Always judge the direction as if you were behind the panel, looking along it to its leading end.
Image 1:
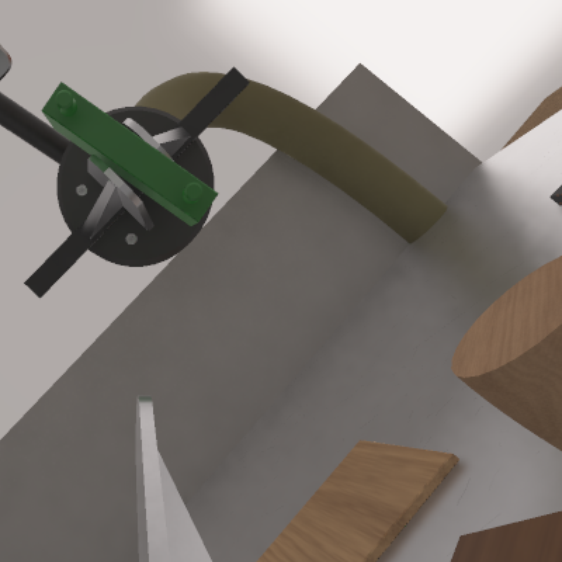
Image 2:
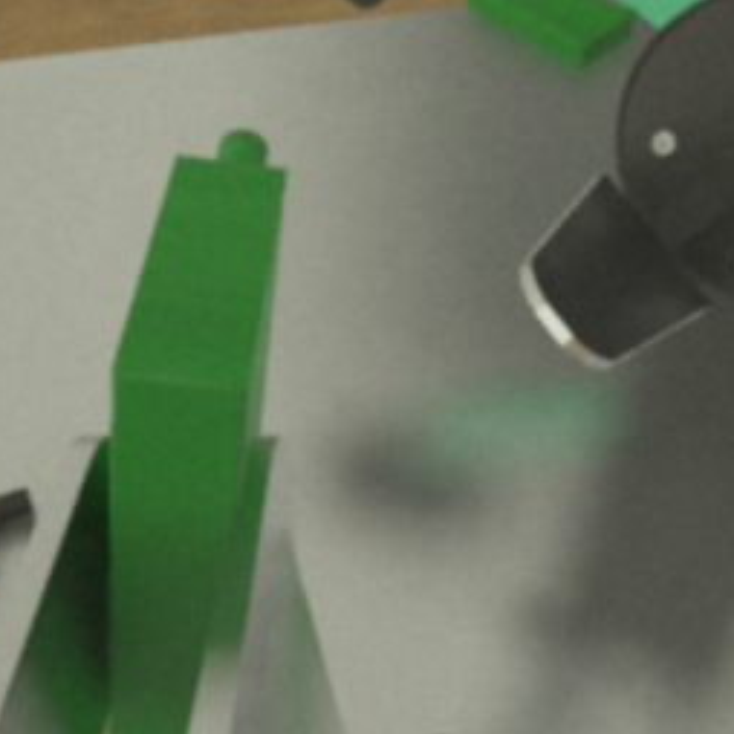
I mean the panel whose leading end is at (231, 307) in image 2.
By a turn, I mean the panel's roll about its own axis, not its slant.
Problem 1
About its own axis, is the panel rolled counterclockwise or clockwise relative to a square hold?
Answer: Clockwise
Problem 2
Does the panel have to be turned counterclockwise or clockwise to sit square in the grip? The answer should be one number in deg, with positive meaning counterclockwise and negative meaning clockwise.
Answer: 9.0
